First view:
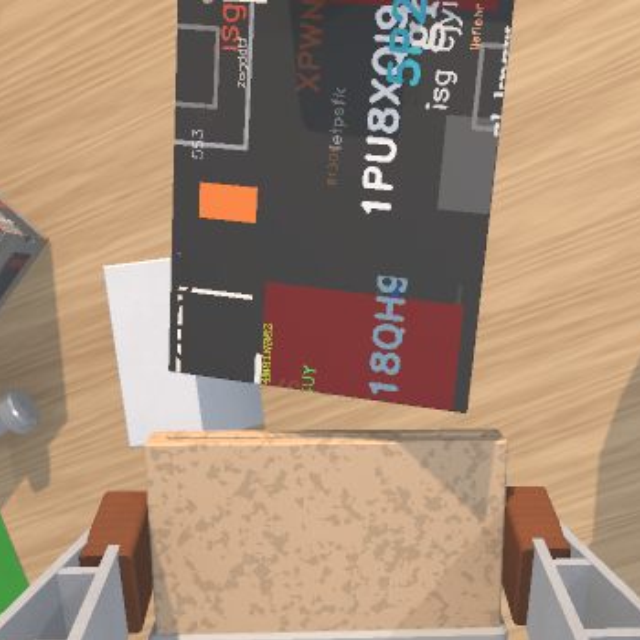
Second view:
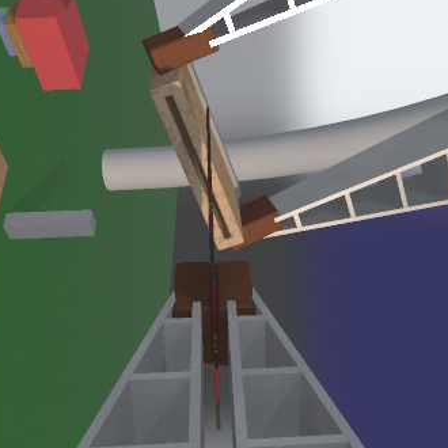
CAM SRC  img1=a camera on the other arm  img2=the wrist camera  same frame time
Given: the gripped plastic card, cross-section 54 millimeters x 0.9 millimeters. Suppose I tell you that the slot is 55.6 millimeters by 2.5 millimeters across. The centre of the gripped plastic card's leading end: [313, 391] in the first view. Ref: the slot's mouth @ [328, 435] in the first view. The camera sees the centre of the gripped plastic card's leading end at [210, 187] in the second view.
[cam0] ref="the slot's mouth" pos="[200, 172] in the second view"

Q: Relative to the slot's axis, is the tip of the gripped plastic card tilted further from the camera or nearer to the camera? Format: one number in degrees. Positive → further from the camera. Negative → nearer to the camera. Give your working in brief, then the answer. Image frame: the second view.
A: If it were straight, the gripped plastic card would be seen about 27° from end-on
It's seen about 23° from end-on
Its rear end leans 27 - 23 = 4° nearer to the camera, so its tip points further from the camera
=> 4

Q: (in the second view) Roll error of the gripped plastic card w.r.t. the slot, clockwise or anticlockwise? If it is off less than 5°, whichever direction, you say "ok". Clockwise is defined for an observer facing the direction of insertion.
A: Clockwise

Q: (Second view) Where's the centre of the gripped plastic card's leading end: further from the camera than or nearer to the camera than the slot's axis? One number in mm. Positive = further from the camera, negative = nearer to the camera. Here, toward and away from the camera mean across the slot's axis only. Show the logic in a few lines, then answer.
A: The second view: tip at [210, 187], slot at [200, 172]
The first view: tip at [313, 391], slot at [328, 435]
Let g be the gap along the axis, d the offset away from the second view's camera, and s the offset to the right in the second view
s ≈ 3.2 mm
In the second view it looks 5.1 mm out along the axis: 0.44 g + 0.9 d - 0.01 s = 5.1
In the first view it looks 7.6 mm out along the axis: 0.97 g + 0.07 d - 0.22 s = 7.6
Solving: g = 8.4 mm, d = 1.6 mm
=> 1.6

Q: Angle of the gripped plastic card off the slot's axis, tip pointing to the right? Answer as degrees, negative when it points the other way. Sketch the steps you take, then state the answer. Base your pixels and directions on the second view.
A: Tip at [210, 187]
50 mm back along its center line: [212, 261]
If it were straight, that would be at [217, 273]
The difference has a component of 3.5 px to the left
At about 3.76 px/mm, that's 3.5 / 3.76 = 0.9 mm
Its rear end leans asin(0.9 / 50) = 1° that way, so its tip points to the right
=> 1
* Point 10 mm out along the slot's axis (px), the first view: [327, 379]
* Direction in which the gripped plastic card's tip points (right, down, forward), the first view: [-0.09, 0.95, 0.29]
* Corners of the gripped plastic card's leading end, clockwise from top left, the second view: [206, 110], [209, 110], [214, 257], [212, 257]
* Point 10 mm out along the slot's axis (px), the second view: [200, 186]
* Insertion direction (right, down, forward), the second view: [-0.12, -0.56, 0.82]
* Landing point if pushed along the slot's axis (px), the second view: [209, 176]
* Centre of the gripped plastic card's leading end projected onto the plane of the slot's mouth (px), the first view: [314, 439]
